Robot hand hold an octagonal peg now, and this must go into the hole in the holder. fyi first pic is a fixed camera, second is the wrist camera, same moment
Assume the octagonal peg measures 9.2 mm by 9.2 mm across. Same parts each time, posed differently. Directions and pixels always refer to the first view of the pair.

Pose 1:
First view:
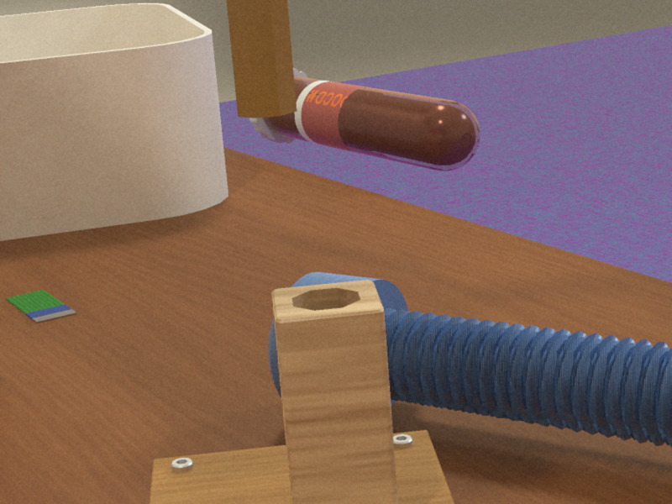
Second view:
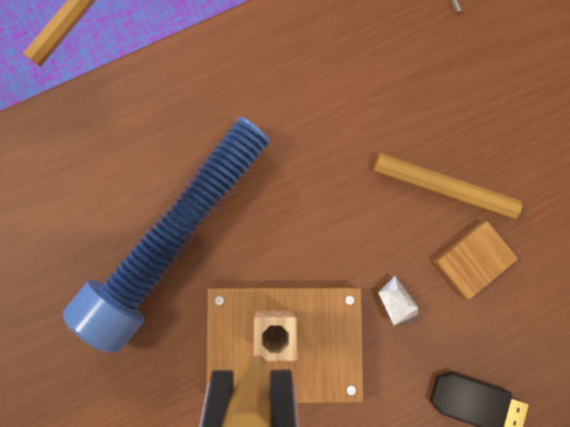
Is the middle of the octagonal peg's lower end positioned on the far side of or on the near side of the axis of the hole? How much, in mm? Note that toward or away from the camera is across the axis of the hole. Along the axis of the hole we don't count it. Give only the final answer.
Far side, 6.7 mm

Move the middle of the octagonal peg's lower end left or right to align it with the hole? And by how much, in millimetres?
Right, 6.6 mm
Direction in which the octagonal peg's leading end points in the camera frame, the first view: [0.08, 0.96, 0.27]

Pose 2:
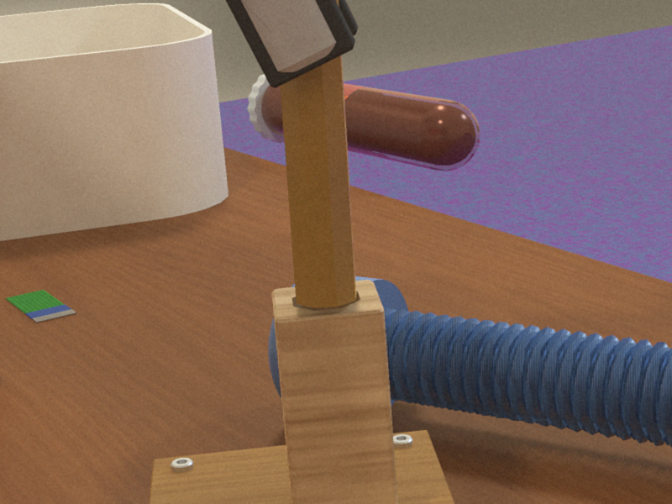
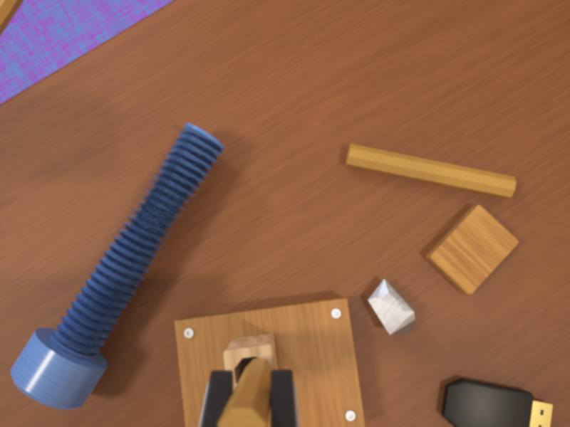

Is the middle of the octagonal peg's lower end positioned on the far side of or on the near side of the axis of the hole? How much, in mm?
Near side, 3.0 mm

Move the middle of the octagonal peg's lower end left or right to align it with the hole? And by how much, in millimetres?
Left, 0.1 mm
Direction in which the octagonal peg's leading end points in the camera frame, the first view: [0.06, 0.96, 0.26]
